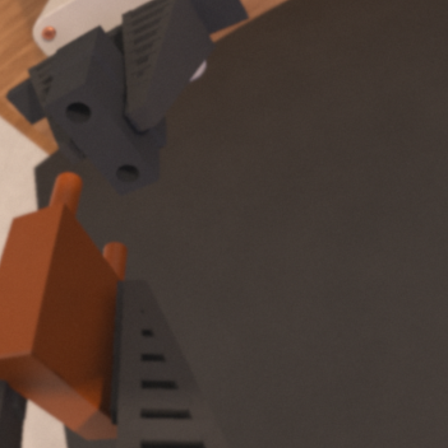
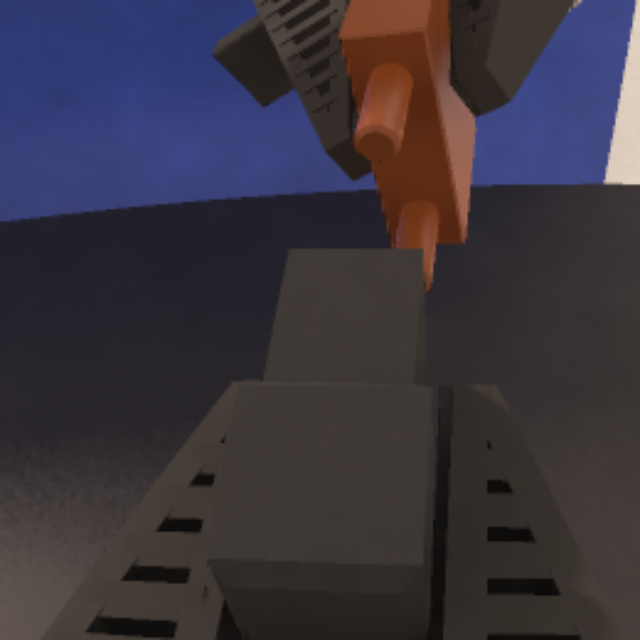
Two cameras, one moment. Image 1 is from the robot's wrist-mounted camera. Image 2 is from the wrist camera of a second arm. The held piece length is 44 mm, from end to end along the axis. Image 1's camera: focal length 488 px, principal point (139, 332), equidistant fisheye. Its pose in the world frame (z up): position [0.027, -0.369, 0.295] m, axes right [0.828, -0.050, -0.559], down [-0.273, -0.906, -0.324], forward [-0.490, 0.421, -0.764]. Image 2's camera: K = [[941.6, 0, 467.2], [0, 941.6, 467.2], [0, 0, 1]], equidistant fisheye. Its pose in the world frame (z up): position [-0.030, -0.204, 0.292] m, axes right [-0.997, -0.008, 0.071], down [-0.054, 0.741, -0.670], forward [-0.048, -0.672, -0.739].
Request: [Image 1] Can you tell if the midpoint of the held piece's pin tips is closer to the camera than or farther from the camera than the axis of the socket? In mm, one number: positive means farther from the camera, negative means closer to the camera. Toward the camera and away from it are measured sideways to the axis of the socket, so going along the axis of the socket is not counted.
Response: 1
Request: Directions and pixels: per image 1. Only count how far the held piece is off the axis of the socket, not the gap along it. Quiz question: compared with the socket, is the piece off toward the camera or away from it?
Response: Away from it
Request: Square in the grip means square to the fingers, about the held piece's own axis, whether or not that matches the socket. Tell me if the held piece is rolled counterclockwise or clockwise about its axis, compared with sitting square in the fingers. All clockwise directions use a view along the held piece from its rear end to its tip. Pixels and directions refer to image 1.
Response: counterclockwise
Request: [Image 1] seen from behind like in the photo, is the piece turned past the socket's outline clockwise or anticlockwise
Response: clockwise
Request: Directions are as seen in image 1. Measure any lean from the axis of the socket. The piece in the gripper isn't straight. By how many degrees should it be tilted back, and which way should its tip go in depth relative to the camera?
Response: 2°, tip away from the camera
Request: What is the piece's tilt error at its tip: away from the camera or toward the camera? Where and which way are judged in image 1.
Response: The tip is off by 2° toward the camera.
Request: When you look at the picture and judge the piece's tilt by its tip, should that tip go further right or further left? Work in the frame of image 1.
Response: The tip should go further left.
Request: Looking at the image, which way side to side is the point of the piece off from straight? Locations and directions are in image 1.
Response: Right
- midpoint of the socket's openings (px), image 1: (104, 144)
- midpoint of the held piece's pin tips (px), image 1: (94, 216)
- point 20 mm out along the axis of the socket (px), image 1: (96, 196)
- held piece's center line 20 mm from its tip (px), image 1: (81, 290)
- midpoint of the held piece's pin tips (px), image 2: (394, 219)
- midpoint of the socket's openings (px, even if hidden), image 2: (368, 370)
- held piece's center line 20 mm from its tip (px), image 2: (411, 125)
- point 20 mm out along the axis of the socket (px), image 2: (383, 239)
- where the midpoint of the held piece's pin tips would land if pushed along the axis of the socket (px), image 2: (377, 378)
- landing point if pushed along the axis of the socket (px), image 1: (103, 149)
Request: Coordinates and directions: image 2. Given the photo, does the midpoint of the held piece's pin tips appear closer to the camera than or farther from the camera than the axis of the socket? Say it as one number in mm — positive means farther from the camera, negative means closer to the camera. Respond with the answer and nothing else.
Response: 1
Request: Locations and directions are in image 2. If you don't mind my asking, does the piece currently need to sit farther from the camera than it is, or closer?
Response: closer
